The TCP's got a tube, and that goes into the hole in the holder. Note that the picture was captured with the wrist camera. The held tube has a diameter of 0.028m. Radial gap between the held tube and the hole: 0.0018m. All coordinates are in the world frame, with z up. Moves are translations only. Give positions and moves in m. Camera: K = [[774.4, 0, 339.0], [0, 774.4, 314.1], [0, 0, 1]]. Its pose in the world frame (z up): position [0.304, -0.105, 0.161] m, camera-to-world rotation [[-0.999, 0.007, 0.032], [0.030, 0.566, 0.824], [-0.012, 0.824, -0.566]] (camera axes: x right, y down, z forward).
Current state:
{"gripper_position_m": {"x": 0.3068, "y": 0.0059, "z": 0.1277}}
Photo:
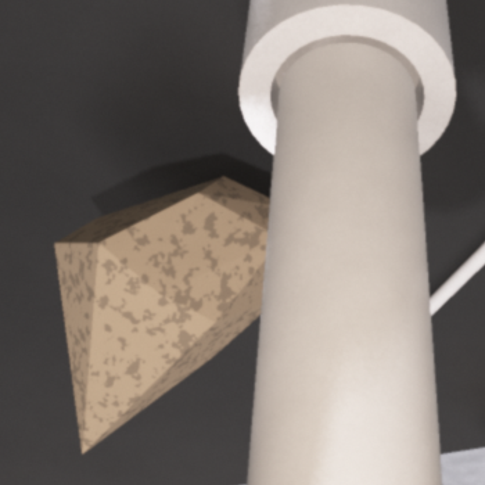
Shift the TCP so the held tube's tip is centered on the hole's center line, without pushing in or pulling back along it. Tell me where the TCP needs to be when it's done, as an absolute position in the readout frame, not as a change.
{"x": 0.3068, "y": 0.0061, "z": 0.1277}
